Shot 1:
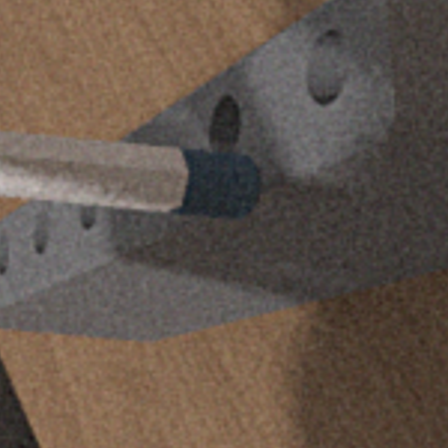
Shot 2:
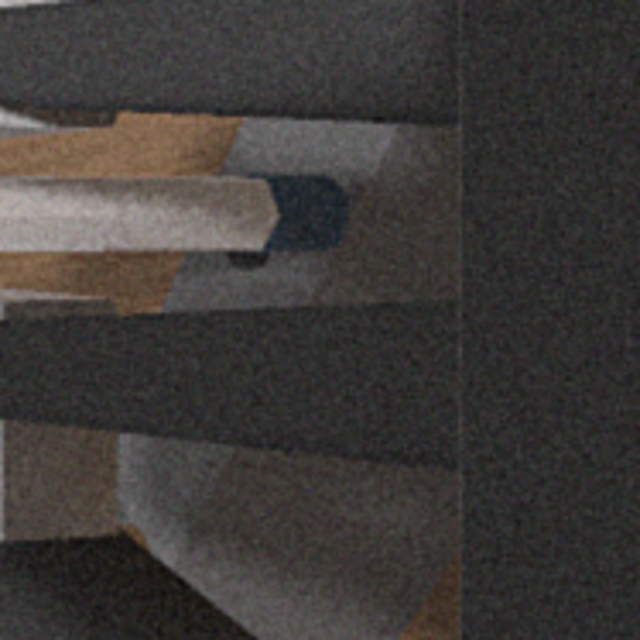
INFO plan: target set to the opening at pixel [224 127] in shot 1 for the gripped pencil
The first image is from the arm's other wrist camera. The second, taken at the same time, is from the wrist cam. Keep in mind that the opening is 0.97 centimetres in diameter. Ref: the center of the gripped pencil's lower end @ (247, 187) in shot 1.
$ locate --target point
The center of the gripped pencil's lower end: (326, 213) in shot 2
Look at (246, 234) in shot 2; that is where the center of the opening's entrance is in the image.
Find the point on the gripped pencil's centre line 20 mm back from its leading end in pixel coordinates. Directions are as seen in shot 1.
(104, 173)
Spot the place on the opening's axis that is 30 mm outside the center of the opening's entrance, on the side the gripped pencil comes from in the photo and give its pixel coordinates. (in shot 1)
(25, 107)
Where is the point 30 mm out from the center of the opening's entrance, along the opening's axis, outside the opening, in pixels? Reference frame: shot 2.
(39, 239)
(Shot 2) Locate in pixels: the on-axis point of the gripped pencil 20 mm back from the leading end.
(179, 212)
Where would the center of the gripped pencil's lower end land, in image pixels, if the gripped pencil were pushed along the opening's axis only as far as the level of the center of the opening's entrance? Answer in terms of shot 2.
(348, 212)
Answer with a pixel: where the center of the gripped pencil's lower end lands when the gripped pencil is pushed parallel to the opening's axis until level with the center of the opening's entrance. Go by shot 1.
(270, 189)
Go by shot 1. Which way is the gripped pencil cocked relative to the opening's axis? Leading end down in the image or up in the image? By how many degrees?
0 deg
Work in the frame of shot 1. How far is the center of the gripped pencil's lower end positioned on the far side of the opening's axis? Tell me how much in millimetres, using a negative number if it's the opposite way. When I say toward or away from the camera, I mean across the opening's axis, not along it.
-15
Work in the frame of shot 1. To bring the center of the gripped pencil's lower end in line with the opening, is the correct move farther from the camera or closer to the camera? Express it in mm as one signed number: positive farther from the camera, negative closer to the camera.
+15
